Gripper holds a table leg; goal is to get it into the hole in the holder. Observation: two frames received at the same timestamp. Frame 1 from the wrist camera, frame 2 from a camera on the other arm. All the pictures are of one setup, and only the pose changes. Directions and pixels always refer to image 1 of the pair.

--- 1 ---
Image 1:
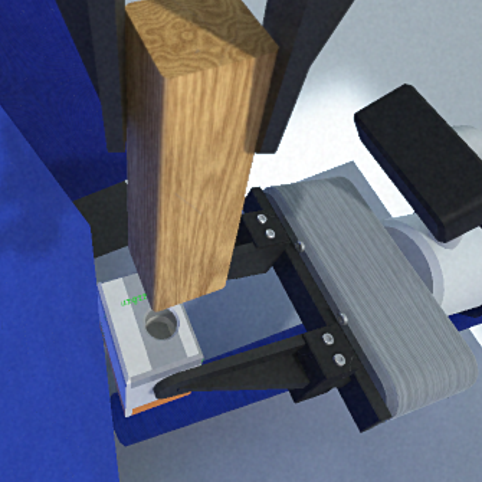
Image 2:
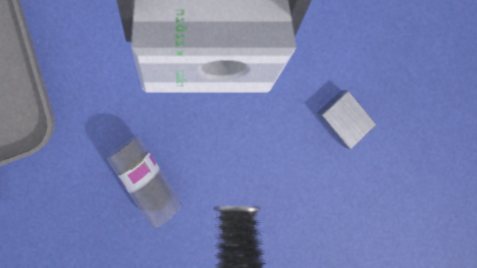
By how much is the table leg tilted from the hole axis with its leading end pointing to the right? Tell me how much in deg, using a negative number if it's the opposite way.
2
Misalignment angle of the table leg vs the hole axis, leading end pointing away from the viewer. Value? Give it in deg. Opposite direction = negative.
1
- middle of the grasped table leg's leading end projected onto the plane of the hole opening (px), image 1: [167, 322]

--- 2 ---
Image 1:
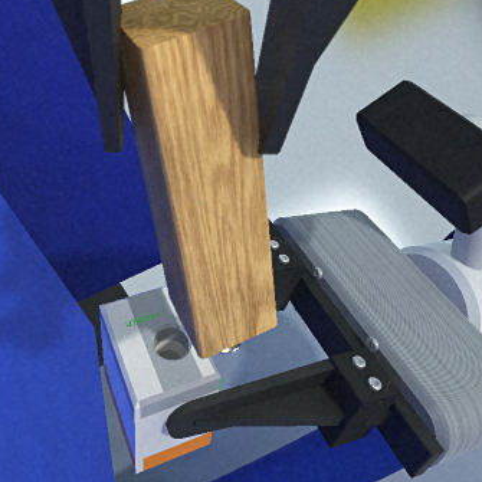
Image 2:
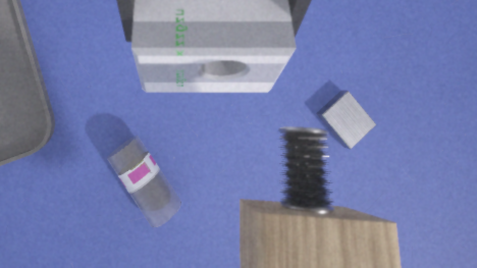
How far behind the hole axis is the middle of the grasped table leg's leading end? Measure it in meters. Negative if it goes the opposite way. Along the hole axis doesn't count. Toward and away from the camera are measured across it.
-0.007
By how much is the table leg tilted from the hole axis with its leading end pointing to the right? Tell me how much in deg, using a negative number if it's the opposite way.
10
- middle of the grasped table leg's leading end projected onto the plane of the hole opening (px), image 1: [220, 370]

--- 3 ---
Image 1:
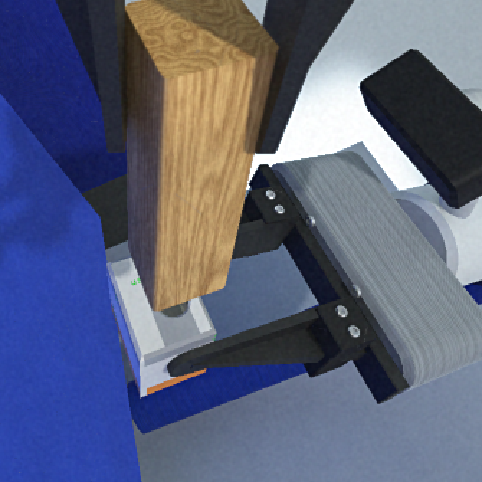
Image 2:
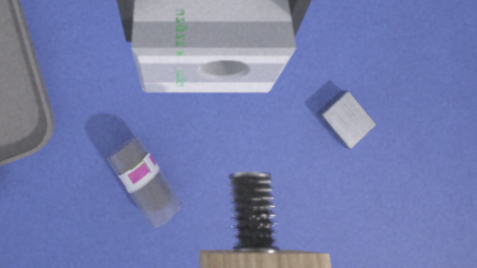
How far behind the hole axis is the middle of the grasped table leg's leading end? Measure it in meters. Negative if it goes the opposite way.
-0.005
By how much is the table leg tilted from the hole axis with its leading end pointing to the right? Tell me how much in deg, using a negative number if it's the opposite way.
0
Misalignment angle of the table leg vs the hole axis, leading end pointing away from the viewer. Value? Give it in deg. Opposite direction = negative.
0
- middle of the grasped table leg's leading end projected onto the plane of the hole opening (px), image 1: [170, 314]
